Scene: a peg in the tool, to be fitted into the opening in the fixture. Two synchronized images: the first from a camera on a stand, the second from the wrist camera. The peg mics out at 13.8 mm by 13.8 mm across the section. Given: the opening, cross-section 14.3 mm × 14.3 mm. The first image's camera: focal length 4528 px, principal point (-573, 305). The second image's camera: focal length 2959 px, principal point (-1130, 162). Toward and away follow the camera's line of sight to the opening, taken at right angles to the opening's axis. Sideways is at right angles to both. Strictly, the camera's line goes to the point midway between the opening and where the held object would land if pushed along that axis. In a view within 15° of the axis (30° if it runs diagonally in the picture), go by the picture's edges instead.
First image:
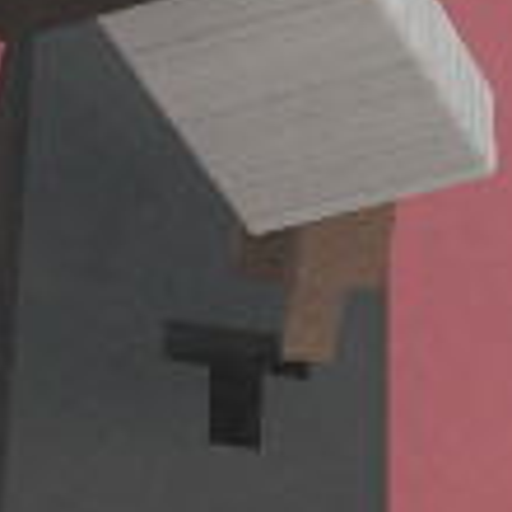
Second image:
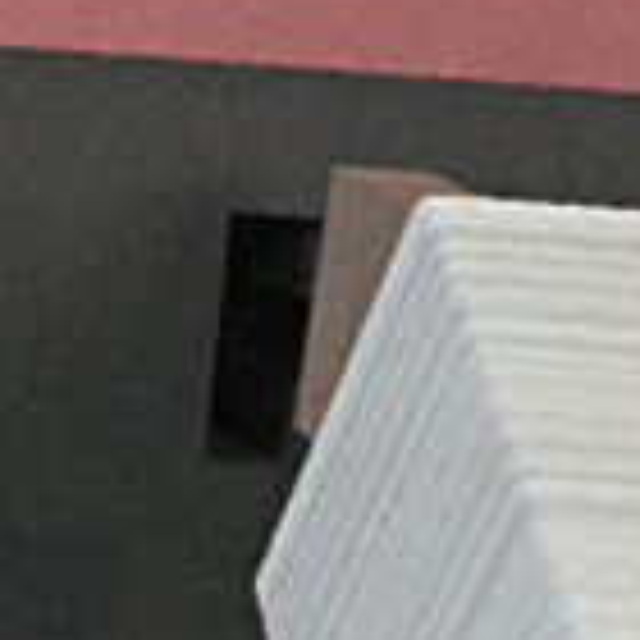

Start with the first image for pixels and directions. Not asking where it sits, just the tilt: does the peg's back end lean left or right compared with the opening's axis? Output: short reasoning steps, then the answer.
Leading end at (306, 308)
10 mm back along its center line: (318, 238)
If it were straight, that would be at (329, 241)
The difference has a component of 11.6 px left
At about 11.01 px/mm, that's 11.6 / 11.01 = 1.1 mm
Its back end leans asin(1.1 / 10) = 6° that way, so its leading end points right
Answer: left
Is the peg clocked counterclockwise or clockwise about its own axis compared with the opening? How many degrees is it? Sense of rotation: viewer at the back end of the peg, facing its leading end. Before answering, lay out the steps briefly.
Across its leading end, its midline runs from (239, 303) to (372, 313)
Matched to the opening, that would run from (239, 303) to (372, 313)
So it's rolled about 0°
Answer: 0 deg
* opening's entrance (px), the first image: (236, 386)
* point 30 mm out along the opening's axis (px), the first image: (304, 188)
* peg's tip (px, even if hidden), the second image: (450, 305)
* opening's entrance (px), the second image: (349, 347)
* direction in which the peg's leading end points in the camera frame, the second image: [0.15, -0.17, 0.97]
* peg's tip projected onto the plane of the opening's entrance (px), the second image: (356, 278)
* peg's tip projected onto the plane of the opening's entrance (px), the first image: (276, 392)
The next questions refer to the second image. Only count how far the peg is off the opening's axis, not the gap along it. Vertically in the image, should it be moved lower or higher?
Lower
